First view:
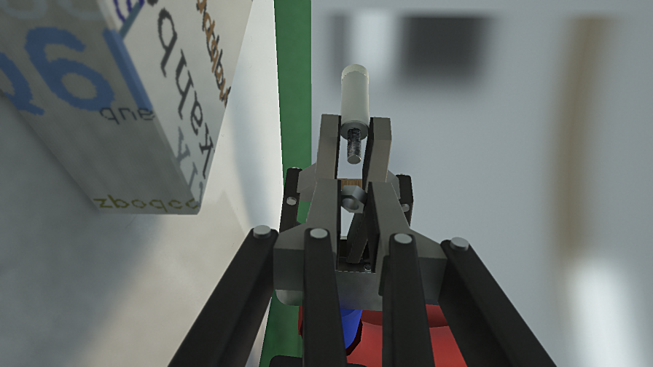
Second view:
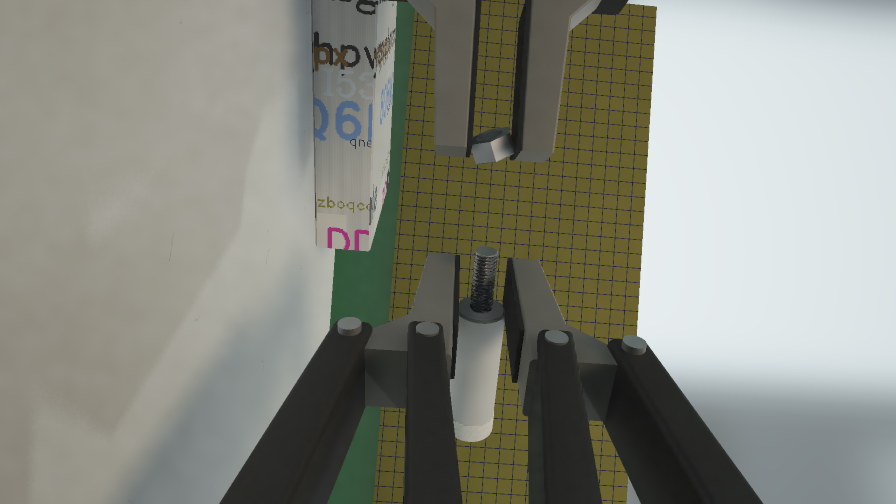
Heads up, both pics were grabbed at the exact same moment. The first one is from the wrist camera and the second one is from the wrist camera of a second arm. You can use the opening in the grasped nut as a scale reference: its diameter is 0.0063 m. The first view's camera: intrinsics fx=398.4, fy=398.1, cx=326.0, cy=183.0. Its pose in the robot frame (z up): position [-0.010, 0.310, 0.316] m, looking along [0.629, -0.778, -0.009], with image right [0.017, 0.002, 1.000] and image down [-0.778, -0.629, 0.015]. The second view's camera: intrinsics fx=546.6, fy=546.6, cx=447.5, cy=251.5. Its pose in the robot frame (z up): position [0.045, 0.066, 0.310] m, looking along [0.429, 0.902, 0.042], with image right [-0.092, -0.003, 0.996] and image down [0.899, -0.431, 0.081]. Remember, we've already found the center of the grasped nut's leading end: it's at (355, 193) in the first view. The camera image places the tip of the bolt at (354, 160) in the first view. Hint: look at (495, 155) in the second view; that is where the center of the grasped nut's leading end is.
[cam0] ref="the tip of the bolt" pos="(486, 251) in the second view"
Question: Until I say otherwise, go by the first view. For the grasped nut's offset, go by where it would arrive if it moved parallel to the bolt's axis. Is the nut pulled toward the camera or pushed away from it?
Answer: pulled
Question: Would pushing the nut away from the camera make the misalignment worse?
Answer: No
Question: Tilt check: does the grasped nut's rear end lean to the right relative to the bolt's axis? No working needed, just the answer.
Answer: No
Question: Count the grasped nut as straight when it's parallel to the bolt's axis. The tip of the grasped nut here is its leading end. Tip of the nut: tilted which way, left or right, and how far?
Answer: 21° to the right
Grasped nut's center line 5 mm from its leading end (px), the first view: (350, 204)
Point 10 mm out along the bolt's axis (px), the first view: (353, 178)
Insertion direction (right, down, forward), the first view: [0.05, -0.79, 0.62]
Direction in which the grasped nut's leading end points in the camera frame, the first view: [0.41, -0.72, 0.56]
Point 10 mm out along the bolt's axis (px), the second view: (490, 213)
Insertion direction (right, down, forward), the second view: [-0.06, 0.89, 0.44]
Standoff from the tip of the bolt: 22 mm
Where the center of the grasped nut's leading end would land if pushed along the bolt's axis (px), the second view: (486, 240)
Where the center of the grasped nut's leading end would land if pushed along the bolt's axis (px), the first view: (356, 149)
